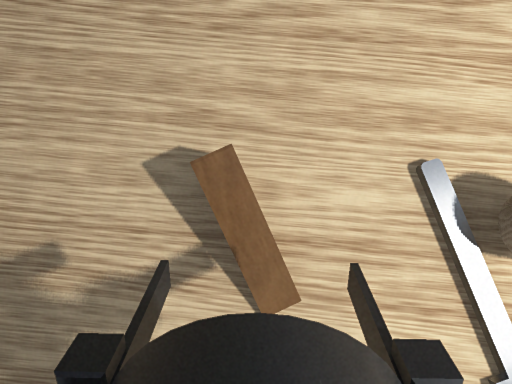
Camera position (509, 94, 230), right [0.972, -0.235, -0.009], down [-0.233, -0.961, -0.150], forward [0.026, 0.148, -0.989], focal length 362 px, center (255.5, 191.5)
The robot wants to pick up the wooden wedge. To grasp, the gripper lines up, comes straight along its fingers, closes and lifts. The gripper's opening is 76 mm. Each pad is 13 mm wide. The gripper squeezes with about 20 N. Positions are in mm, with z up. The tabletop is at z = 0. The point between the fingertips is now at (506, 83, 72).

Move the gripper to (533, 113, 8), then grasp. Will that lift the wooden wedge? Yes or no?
No

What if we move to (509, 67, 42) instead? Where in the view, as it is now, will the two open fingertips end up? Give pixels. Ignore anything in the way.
(197, 296) and (347, 299)

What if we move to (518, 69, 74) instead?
(204, 297) and (386, 300)
